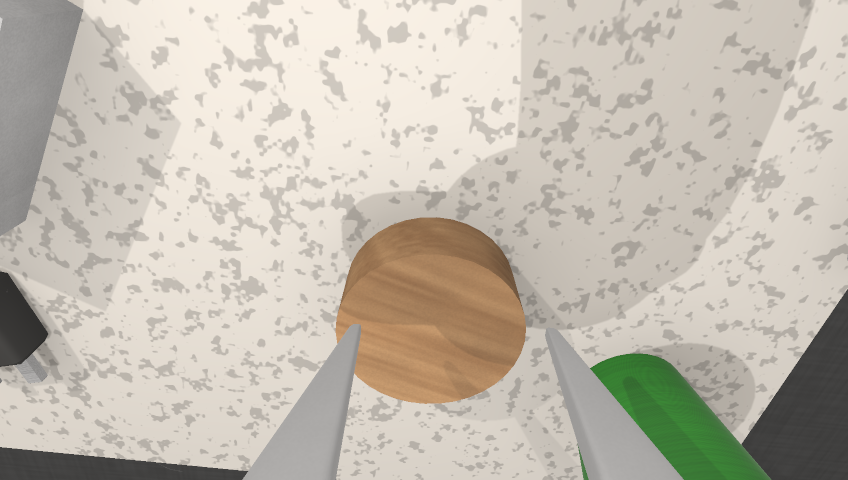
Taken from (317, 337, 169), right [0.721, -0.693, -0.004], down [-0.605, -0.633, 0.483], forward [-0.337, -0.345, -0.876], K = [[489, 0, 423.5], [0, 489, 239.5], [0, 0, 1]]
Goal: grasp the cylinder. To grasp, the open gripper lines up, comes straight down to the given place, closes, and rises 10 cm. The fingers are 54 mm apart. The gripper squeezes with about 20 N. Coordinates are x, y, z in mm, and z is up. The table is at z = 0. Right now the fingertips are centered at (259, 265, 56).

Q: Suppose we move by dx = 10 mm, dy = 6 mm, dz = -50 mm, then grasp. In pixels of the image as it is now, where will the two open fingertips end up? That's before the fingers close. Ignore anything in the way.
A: (382, 217) and (527, 220)

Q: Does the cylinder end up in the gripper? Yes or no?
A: No
